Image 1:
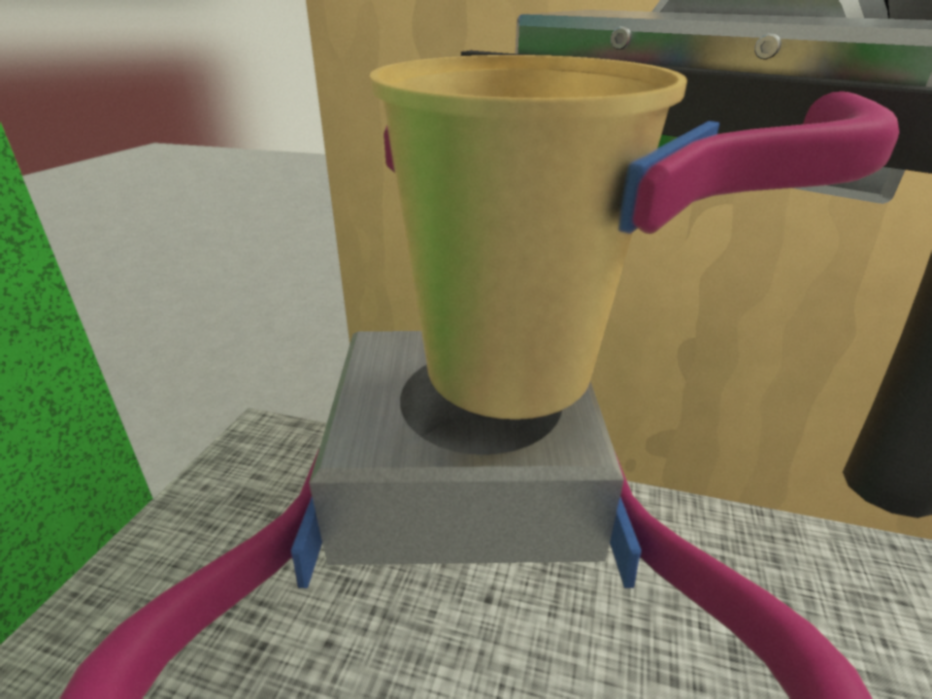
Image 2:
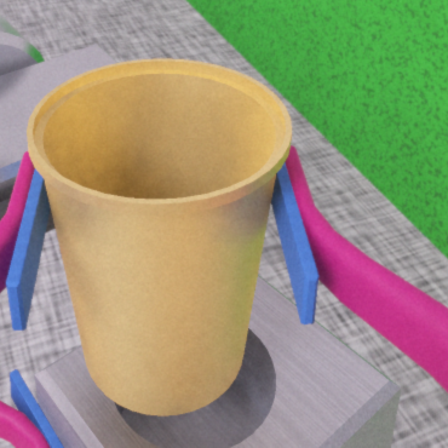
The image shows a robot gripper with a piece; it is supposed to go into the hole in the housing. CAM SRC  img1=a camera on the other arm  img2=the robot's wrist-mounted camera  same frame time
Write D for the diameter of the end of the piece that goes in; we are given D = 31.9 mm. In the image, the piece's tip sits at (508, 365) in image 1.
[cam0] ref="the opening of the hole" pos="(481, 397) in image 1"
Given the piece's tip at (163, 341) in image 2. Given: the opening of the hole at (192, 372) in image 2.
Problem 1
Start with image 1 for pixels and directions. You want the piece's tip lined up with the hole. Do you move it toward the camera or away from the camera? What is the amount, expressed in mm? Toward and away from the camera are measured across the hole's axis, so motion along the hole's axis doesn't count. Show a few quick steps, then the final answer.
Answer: Image 1: tip at (508, 365), hole at (481, 397)
Image 2: tip at (163, 341), hole at (192, 372)
Let g be the gap along the axis, d the offset away from image 1's camera, and s the offset to the right in image 1
s ≈ 5.4 mm
In image 1 it looks 6.3 mm out along the axis: 0.78 g + 0.62 d - 0.02 s = 6.3
In image 2 it looks 5.4 mm out along the axis: 0.63 g - 0.62 d - 0.46 s = 5.4
Solving: g = 10.1 mm, d = -2.4 mm
Final answer: 2.4 mm away
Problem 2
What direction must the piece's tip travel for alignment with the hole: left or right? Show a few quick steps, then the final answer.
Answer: Tip at (508, 365), hole at (481, 397)
Gap along the axis ≈ 10.1 mm
Pushed straight in, it lands at (506, 405)
Its miss has a component of 25.7 px right
Scale that way ≈ 4.78 px/mm
Offset = 25.7 / 4.78 = 5.4 mm
Final answer: left
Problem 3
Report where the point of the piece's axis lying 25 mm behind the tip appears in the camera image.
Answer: (515, 247)
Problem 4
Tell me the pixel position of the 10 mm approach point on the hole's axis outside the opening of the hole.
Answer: (482, 358)
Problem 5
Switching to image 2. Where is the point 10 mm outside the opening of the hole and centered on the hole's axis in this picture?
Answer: (192, 337)
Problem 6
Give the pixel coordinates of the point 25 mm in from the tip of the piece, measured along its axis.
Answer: (161, 243)
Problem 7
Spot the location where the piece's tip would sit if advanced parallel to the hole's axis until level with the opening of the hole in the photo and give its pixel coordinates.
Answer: (164, 377)
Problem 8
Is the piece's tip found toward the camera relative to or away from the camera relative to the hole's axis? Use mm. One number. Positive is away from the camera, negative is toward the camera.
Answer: -1.1
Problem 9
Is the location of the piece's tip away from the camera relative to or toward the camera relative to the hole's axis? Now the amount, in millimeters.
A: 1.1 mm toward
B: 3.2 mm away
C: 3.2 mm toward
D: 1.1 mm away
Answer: A
